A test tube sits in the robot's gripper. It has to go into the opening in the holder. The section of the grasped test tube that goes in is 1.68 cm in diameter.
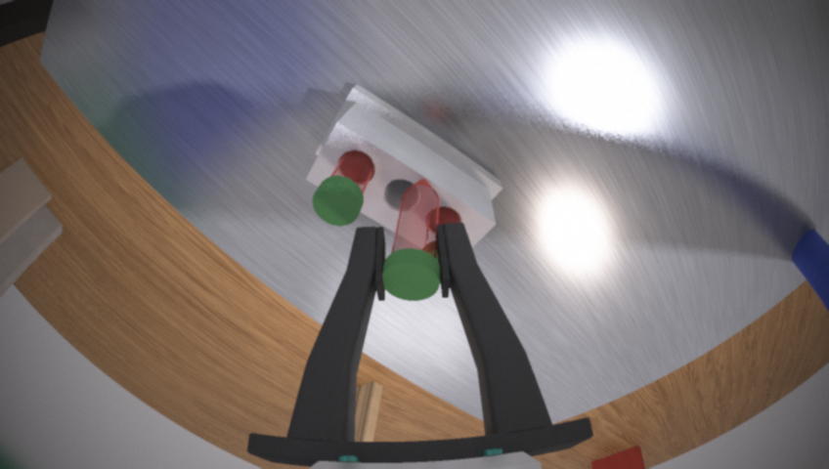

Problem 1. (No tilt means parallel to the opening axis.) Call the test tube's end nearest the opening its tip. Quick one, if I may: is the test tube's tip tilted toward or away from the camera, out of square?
Toward
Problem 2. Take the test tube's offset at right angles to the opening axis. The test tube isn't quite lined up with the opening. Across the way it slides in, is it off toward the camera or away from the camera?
toward
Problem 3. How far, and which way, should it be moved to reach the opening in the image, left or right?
9.3 mm left
